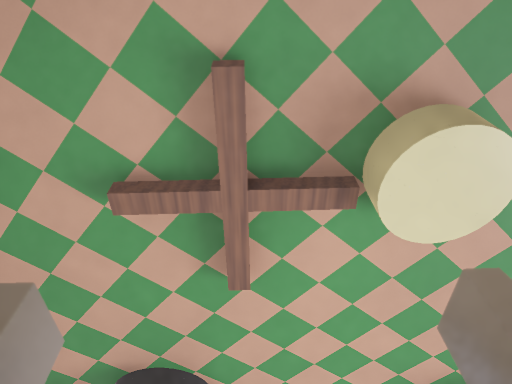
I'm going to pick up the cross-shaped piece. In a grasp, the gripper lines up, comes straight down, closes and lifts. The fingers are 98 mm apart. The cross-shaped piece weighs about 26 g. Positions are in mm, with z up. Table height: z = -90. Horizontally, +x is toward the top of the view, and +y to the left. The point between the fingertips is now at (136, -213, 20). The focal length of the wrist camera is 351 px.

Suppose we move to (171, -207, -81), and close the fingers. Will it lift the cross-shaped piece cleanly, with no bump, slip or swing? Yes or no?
Yes

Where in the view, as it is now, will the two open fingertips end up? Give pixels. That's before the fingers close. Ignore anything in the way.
(116, 62) and (344, 58)

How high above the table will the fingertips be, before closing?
9 mm
